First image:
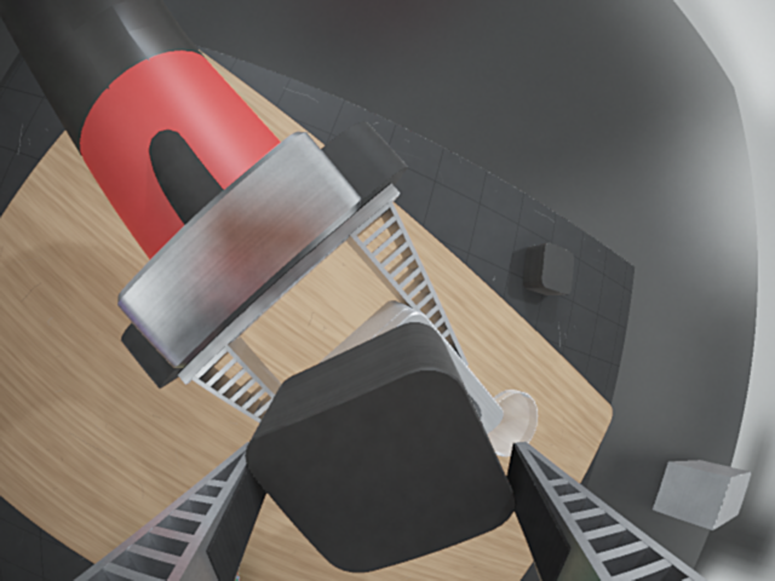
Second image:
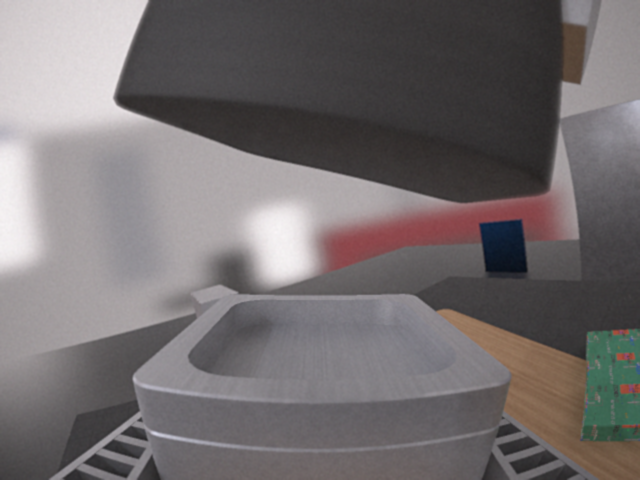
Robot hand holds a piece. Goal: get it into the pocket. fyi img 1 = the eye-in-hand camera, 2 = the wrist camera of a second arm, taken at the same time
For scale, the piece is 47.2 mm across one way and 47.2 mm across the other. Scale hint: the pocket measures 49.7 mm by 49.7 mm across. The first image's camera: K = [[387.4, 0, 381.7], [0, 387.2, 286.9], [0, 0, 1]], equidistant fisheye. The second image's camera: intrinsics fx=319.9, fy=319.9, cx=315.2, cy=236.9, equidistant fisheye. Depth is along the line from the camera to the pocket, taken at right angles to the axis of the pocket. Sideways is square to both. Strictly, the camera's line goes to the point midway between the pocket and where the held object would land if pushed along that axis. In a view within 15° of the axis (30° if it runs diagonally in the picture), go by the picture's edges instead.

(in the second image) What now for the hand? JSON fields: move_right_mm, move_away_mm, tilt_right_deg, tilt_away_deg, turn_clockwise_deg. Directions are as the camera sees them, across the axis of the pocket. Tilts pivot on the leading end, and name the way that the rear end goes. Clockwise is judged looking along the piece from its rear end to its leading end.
{"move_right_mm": -1.8, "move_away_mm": 23.7, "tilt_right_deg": -14, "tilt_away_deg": 4, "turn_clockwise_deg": -13}

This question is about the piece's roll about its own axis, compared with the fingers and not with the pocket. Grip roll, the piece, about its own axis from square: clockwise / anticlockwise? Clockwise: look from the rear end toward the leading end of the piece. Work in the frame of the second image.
Anticlockwise

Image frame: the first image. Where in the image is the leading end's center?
(385, 423)

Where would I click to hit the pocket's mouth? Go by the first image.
(406, 423)

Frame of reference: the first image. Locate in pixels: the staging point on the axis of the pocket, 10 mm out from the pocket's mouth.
(415, 435)

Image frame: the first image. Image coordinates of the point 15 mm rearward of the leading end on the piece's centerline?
(386, 455)

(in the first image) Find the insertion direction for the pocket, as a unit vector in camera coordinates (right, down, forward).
[-0.23, -0.10, 0.97]

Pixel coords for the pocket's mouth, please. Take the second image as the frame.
(321, 327)

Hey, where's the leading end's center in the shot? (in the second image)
(332, 159)

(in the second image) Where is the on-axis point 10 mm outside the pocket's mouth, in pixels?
(321, 284)

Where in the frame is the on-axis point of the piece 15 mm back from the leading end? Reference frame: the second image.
(355, 65)

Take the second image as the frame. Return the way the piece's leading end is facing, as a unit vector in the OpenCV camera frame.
[-0.23, 0.96, 0.13]

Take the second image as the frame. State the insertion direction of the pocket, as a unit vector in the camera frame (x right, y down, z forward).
[0.00, 1.00, 0.06]

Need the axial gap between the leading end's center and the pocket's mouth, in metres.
0.0328 m

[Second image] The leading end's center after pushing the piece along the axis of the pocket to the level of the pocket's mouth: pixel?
(330, 376)

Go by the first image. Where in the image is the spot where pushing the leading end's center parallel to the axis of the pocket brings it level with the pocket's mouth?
(363, 383)

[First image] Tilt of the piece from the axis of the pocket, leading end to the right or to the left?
Right
